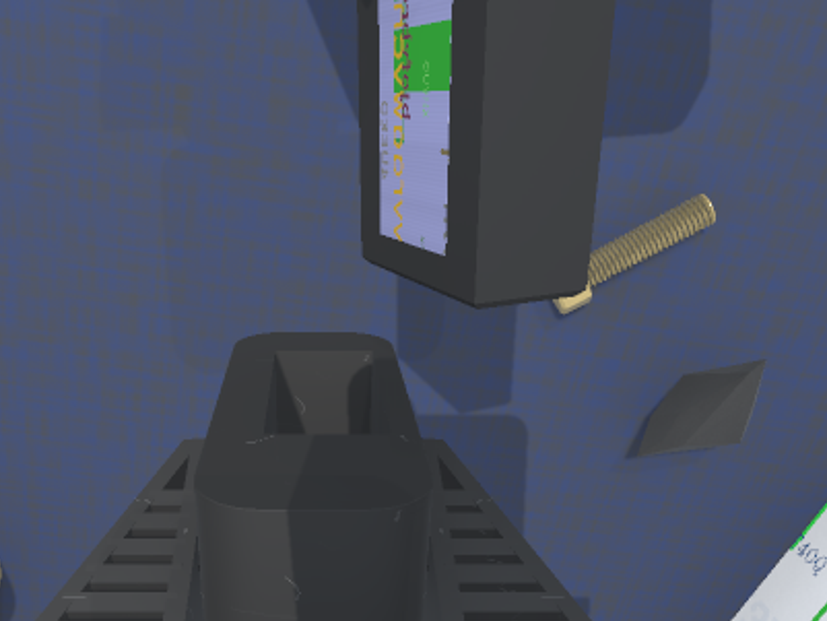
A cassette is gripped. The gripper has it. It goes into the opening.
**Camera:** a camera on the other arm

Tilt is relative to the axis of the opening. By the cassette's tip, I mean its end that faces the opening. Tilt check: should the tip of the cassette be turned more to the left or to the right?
left

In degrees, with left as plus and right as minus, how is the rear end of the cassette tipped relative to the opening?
+3°

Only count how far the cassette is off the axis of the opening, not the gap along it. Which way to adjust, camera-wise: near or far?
Near.

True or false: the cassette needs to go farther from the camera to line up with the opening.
False

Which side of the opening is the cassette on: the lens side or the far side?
the far side

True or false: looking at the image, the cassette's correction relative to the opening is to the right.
False
